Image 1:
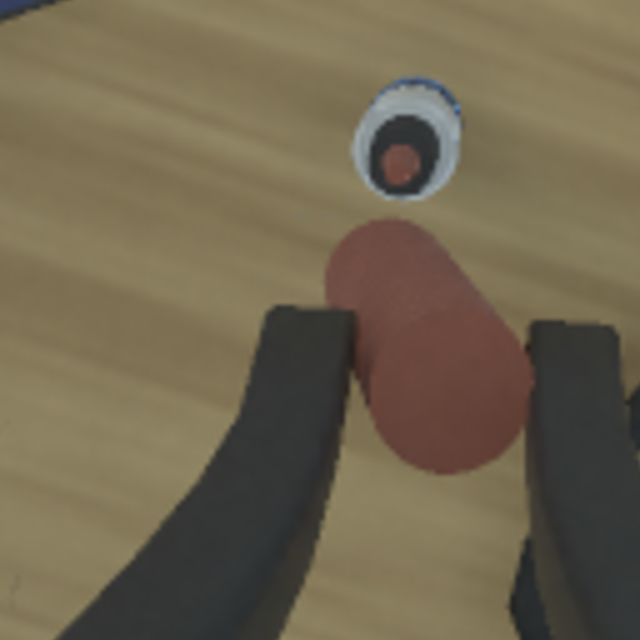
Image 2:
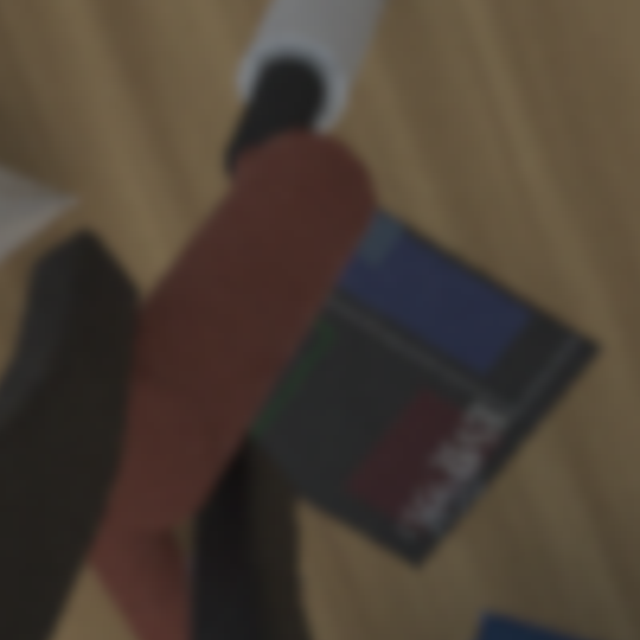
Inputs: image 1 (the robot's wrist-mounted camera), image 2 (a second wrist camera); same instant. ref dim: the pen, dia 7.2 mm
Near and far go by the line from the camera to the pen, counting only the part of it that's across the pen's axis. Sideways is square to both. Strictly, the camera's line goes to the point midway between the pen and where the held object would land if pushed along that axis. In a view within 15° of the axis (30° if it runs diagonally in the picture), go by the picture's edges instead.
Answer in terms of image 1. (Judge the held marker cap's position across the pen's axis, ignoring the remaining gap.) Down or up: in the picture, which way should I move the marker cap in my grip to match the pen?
up

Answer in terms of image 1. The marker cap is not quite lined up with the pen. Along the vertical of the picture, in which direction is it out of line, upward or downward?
Downward

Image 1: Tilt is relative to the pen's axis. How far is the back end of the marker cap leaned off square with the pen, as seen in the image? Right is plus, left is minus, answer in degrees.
7°

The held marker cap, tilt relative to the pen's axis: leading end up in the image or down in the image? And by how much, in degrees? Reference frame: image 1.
up, 1°

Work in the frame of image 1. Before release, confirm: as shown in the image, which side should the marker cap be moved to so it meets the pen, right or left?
Right
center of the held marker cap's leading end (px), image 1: [387, 281]
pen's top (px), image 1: [397, 173]
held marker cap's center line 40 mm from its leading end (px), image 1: [437, 366]
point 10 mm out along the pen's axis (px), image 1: [393, 183]
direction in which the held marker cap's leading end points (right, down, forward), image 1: [-0.23, 0.03, 0.97]
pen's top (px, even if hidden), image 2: [232, 219]
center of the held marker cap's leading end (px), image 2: [311, 192]
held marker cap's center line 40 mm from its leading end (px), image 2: [169, 398]
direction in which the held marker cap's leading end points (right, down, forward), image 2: [0.20, -0.24, 0.95]
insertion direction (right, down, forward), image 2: [0.13, -0.35, 0.93]
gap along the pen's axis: 3.6 mm
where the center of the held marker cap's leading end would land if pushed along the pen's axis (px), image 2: [319, 172]
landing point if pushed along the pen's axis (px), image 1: [389, 275]

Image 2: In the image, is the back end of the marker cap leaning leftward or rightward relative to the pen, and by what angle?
Leftward, 6°

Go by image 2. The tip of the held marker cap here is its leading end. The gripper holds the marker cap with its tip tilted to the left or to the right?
The tip is tilted to the right.
